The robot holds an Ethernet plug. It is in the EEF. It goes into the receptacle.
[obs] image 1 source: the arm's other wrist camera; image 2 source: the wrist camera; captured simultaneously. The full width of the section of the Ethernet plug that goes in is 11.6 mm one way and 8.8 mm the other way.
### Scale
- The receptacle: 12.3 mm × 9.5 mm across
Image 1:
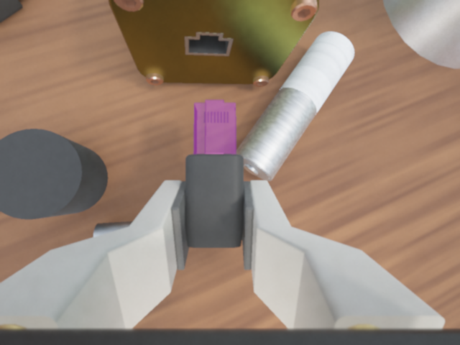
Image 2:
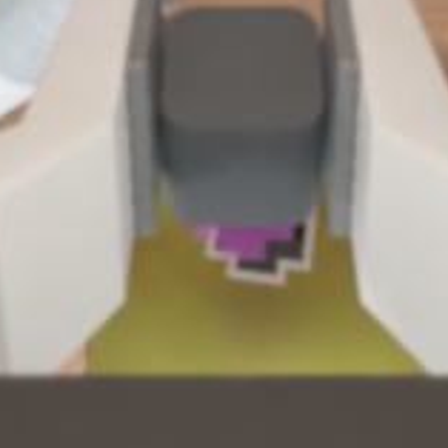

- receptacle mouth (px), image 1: [208, 46]
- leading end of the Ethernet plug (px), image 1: [215, 106]
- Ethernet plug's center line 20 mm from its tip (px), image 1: [215, 174]
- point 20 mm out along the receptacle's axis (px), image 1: [211, 108]
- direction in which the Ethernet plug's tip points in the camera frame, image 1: [0.00, -1.00, 0.09]
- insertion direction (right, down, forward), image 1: [-0.05, -1.00, 0.09]
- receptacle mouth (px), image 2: [261, 229]
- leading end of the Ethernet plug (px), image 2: [242, 212]
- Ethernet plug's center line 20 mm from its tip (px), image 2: [242, 147]
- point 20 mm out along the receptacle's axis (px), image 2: [256, 177]
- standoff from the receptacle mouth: 21.0 mm
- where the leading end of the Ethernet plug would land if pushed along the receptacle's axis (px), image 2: [250, 263]
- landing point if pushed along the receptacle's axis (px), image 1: [212, 37]
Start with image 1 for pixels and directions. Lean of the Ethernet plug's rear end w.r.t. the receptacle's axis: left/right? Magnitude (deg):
3° left
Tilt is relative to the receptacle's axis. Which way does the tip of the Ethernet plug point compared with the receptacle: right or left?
Right
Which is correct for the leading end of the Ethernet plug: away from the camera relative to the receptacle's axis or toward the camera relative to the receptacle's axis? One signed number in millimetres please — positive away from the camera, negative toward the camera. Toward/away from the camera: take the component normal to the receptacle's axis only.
-4.6
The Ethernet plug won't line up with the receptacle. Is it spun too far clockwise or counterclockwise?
It's spun 8° too far counterclockwise.
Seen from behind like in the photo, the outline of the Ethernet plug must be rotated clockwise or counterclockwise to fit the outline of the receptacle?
clockwise
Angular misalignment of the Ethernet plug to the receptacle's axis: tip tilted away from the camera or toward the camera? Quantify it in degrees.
0°
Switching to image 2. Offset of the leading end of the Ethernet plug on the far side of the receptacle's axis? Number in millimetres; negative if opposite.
-4.3
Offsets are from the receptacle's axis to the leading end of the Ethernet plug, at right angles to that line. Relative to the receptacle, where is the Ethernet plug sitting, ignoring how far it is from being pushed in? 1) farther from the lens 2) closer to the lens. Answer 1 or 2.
2
